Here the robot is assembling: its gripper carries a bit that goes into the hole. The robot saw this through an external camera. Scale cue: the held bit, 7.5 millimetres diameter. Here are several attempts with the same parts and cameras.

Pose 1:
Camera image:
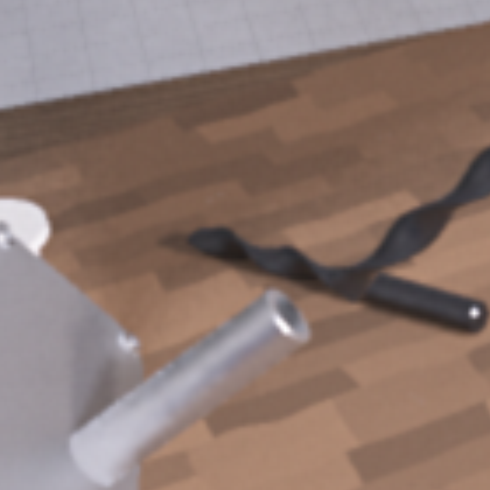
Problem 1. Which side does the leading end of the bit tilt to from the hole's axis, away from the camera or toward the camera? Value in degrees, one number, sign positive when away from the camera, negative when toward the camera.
+1.1
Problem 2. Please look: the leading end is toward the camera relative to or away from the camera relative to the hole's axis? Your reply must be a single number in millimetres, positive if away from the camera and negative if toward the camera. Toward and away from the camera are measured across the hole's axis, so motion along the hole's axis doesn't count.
-3
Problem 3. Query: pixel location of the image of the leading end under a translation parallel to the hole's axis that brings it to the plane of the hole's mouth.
(290, 326)

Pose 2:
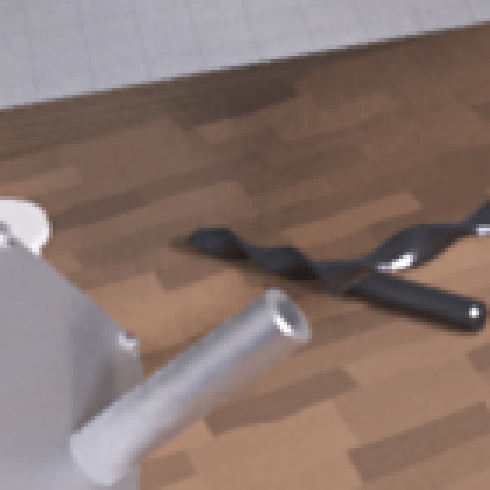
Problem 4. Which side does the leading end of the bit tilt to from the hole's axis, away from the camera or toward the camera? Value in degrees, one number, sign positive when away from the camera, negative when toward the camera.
-19.8
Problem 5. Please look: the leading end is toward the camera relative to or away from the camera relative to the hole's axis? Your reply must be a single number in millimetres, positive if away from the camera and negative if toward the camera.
-2
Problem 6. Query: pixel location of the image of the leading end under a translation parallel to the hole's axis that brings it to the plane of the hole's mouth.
(283, 311)
